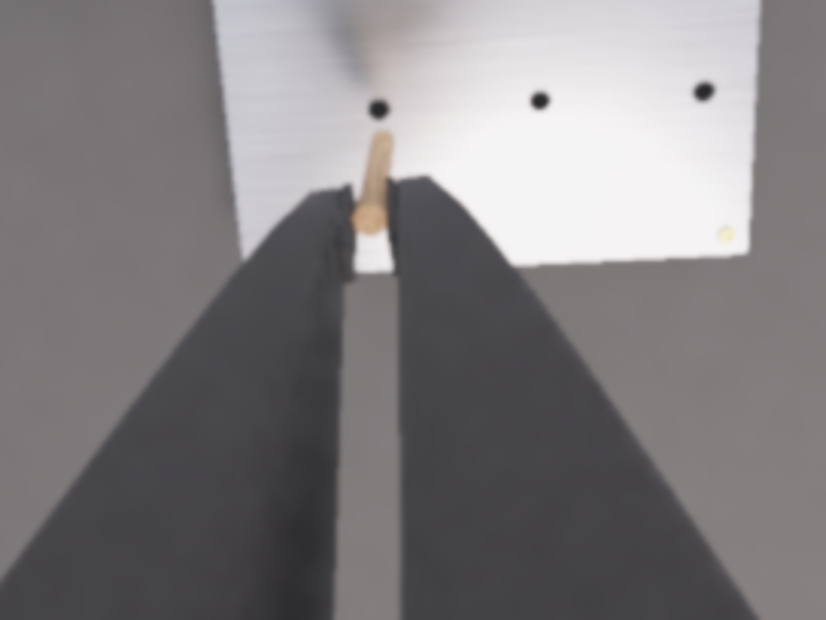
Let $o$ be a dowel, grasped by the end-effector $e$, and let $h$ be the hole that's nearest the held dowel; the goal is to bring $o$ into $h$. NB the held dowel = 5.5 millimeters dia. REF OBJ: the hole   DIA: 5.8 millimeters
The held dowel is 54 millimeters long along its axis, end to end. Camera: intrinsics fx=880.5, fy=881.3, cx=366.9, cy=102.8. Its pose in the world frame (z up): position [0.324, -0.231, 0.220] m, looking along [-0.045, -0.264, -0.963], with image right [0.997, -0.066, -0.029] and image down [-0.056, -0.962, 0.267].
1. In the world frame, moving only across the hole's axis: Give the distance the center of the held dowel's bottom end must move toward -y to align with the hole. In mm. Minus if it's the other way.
-2.7

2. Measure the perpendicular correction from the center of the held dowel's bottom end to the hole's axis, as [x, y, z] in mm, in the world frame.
[-0.9, 2.7, 0.0]

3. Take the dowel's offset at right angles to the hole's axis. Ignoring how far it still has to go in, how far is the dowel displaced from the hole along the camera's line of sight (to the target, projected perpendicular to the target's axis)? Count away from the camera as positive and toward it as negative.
+2.6 mm

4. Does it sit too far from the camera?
Yes.

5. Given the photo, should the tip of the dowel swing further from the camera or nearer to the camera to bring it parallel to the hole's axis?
Nearer

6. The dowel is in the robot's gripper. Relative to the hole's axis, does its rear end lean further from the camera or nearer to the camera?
Nearer

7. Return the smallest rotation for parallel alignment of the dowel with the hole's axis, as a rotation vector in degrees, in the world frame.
[4, 1, 0]
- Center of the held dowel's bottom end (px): (382, 140)
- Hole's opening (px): (379, 109)
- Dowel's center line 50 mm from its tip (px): (371, 213)
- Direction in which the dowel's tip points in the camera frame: [0.05, -0.20, 0.98]
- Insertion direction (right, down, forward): [0.03, -0.27, 0.96]
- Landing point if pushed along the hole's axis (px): (383, 120)
